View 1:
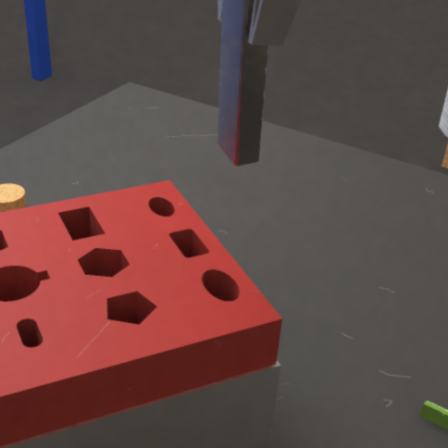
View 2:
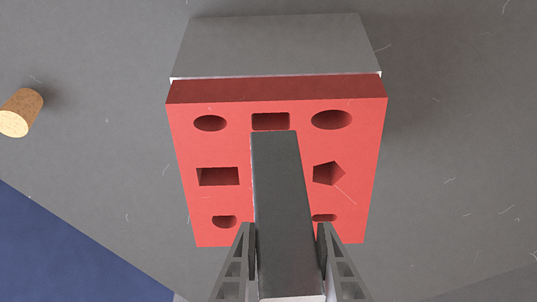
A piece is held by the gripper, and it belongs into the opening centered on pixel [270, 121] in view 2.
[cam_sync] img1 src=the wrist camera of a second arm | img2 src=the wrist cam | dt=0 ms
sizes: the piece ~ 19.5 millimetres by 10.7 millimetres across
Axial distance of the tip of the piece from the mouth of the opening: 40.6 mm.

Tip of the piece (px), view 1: (237, 151)
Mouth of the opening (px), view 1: (188, 242)
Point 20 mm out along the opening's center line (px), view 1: (190, 203)
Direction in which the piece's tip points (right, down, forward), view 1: [-0.01, 0.75, 0.66]
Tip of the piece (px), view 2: (273, 140)
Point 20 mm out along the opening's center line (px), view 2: (271, 145)
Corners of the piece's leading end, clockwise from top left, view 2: (249, 131), (296, 129), (295, 148), (250, 150)
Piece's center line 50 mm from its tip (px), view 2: (284, 238)
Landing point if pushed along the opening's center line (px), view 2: (272, 88)
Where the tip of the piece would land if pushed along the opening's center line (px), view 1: (231, 235)
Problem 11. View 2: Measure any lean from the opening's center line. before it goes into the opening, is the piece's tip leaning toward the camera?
yes
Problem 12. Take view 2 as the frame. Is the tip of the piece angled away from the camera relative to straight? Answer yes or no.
no
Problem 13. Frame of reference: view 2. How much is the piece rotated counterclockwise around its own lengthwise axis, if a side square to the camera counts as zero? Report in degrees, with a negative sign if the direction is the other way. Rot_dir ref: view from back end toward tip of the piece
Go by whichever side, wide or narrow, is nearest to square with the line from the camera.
-5
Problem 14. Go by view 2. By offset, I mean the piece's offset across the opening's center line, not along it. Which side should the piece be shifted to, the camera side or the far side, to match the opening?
The far side, 20 mm.
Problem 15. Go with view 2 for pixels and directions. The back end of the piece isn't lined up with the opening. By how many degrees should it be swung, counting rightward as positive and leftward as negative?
-4°
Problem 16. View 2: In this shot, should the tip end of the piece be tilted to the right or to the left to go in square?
It should be tilted to the right.
